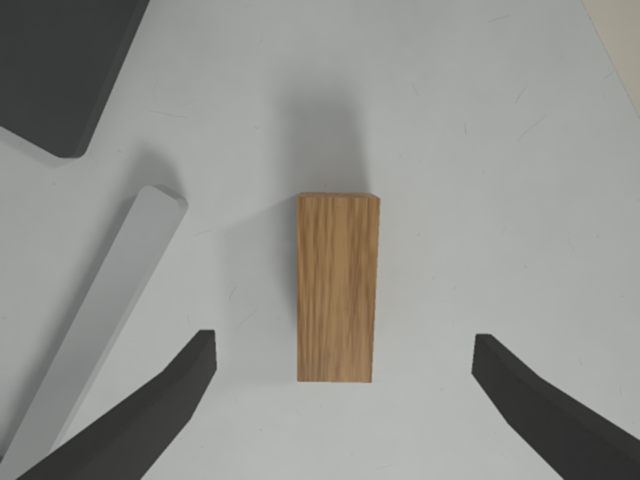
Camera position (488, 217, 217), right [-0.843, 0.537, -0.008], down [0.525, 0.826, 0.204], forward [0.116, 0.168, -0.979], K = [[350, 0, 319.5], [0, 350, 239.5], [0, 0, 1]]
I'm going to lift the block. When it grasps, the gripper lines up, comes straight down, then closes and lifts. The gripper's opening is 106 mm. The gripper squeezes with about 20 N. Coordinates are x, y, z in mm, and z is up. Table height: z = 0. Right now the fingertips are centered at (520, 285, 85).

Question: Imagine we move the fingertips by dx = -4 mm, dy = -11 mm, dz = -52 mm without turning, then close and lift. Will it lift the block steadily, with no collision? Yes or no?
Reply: Yes
